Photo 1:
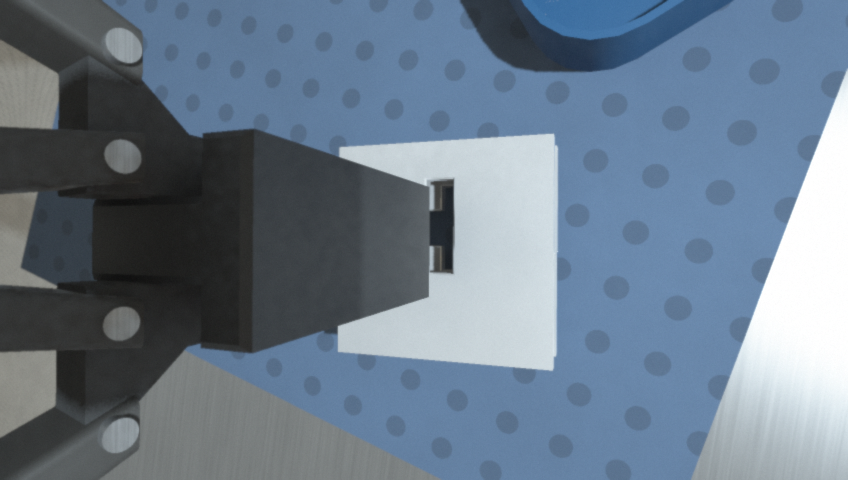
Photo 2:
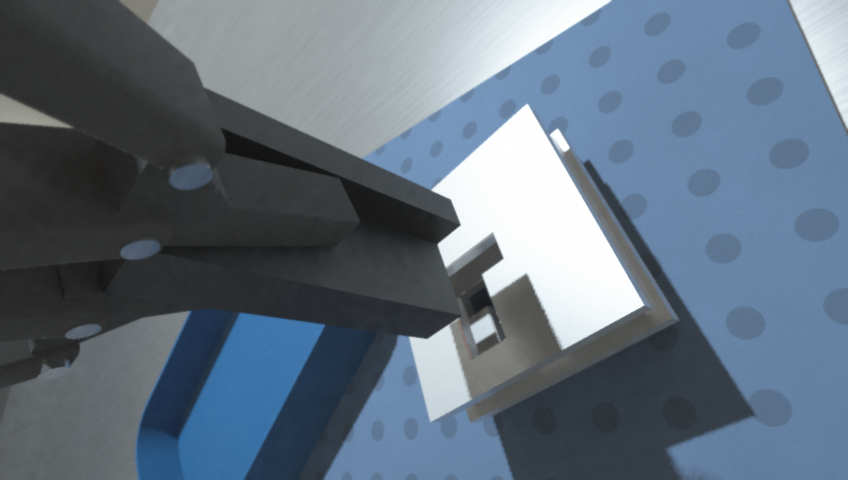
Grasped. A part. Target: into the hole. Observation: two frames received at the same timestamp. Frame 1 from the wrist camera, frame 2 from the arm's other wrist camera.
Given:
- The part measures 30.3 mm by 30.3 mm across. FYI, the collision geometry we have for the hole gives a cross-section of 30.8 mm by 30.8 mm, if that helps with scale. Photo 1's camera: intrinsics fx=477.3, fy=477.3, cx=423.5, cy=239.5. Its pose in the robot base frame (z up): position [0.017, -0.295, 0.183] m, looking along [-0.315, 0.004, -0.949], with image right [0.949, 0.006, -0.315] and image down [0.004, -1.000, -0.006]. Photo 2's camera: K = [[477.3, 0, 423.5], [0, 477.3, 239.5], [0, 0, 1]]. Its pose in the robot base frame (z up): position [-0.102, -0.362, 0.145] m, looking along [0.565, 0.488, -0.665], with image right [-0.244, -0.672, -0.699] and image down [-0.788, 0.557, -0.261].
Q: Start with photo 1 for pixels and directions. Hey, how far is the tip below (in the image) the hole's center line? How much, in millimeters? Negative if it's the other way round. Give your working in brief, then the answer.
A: Tip at (381,241), hole at (408,226)
Gap along the axis ≈ 22.7 mm
Pushed straight in, it lands at (408,241)
Its miss has a component of 15.4 px toward the bottom of the picture
Scale that way ≈ 3.0 px/mm
Offset = 15.4 / 3.0 = 5.1 mm
So: 5.1

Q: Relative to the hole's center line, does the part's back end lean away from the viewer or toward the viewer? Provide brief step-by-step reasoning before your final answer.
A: Tip at (381,241)
50 mm back along its center line: (268,241)
If it were straight, that would be at (275,241)
The difference has a component of 6.3 px away from the viewer
At about 4.49 px/mm, that's 6.3 / 4.49 = 1.4 mm
Its back end leans asin(1.4 / 50) = 2° that way, so its tip points toward the viewer
So: Away

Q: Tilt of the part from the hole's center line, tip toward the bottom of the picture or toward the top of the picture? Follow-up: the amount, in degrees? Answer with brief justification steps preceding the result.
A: Tip at (381,241)
50 mm back along its center line: (268,241)
If it were straight, that would be at (275,241)
The difference has a component of 0.3 px toward the bottom of the picture
At about 5.28 px/mm, that's 0.3 / 5.28 = 0.1 mm
Its back end leans asin(0.1 / 50) = 0° that way
So: 0°

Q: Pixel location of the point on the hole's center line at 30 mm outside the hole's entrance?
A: (370,222)

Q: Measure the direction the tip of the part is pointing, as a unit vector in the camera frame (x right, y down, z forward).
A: [0.34, 0.01, 0.94]

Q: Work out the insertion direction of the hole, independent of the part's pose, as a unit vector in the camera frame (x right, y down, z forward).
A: [0.32, 0.01, 0.95]

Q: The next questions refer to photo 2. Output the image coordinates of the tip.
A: (431,277)

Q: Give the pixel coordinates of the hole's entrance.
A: (471,301)

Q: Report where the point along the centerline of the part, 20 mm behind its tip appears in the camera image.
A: (373,261)

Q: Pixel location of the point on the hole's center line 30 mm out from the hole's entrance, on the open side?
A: (398,281)

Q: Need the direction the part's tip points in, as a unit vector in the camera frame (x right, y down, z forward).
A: [0.69, 0.24, 0.68]

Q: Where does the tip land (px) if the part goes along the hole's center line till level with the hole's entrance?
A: (483,293)

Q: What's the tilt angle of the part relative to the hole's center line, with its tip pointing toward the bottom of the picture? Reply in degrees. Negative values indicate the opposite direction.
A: -1

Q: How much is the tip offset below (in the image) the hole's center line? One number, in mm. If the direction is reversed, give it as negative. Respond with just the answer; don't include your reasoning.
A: -3.5

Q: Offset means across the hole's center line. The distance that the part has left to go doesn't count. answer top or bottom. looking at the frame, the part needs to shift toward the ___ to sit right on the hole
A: bottom
